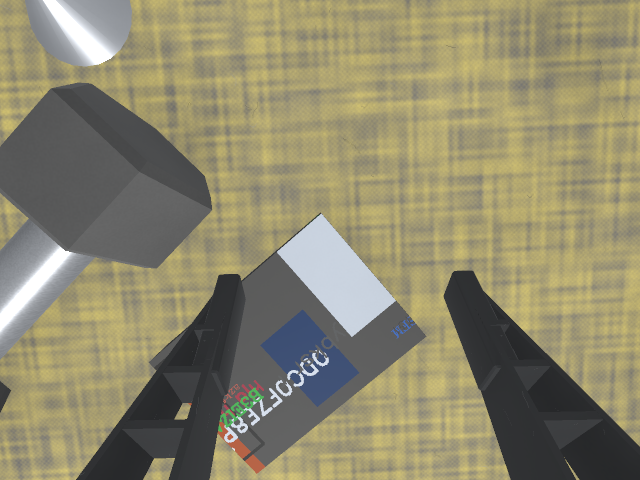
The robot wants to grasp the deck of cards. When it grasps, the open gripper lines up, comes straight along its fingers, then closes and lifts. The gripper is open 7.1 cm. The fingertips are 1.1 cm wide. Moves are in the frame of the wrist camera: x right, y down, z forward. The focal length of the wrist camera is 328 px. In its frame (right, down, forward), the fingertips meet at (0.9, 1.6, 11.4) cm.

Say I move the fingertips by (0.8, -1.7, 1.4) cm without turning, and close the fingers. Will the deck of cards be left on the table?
Yes

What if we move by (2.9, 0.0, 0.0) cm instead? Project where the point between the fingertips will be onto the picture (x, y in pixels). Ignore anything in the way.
(427, 285)
